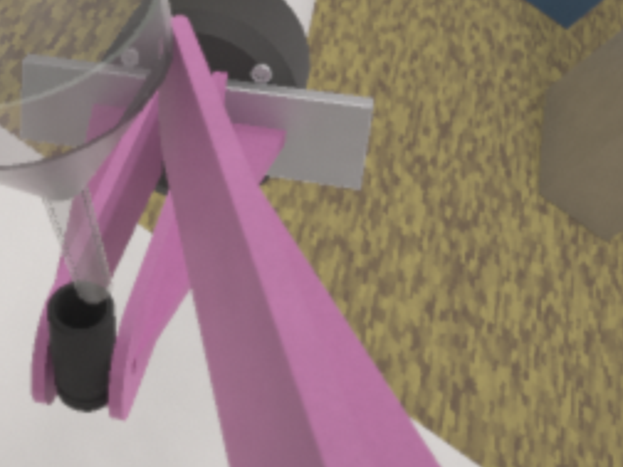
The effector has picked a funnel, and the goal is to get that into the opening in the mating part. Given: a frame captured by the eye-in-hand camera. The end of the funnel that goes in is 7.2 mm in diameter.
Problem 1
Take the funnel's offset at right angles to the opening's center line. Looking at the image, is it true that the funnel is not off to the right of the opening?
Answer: No
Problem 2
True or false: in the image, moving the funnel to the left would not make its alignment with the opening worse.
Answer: True
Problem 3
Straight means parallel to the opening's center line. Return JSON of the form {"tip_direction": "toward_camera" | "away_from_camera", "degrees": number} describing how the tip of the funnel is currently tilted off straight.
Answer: {"tip_direction": "toward_camera", "degrees": 2}
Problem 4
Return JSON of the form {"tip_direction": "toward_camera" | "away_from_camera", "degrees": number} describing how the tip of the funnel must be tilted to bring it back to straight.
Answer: {"tip_direction": "away_from_camera", "degrees": 2}
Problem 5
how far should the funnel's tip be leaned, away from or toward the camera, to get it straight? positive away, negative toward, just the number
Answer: +2°
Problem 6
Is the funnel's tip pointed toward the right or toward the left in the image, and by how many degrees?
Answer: Toward the right, 9°
